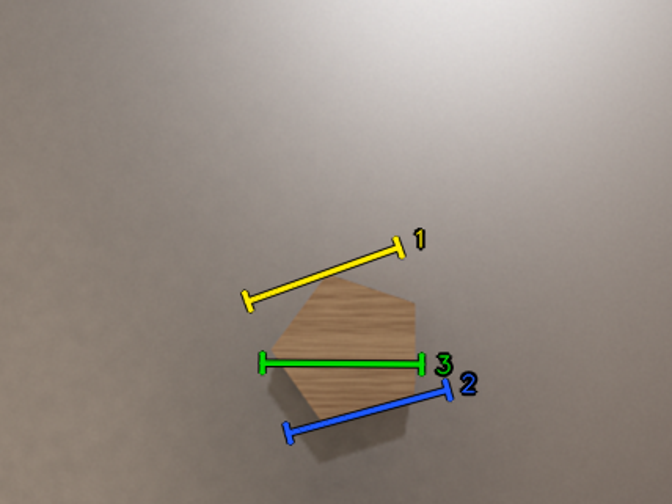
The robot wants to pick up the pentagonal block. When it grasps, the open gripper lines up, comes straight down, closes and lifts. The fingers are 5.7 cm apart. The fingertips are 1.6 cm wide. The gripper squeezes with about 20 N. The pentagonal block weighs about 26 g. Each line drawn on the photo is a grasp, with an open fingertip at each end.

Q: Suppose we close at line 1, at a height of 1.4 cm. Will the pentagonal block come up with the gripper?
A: No.
